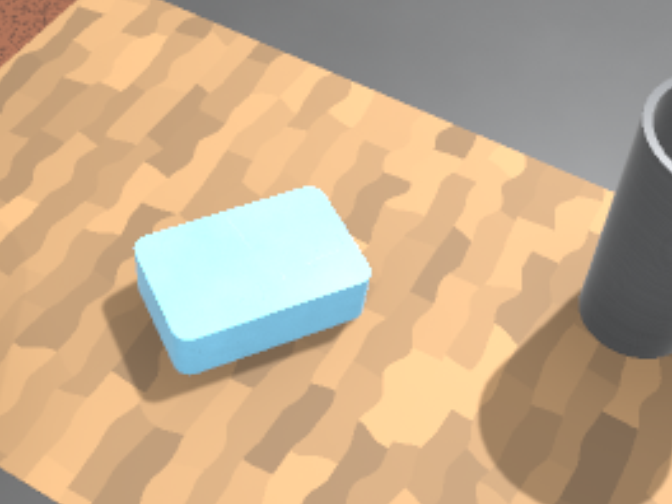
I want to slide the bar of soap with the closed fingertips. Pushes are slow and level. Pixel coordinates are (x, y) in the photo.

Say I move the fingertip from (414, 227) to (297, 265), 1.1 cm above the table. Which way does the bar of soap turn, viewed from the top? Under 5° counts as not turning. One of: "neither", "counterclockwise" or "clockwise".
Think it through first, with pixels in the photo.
In the photo, it goes mostly left.
The center of mass is at (250, 278).
The push's line passes through the center of mass.
Pushing left, through the center of mass, slides it with almost no turn.
Answer: neither
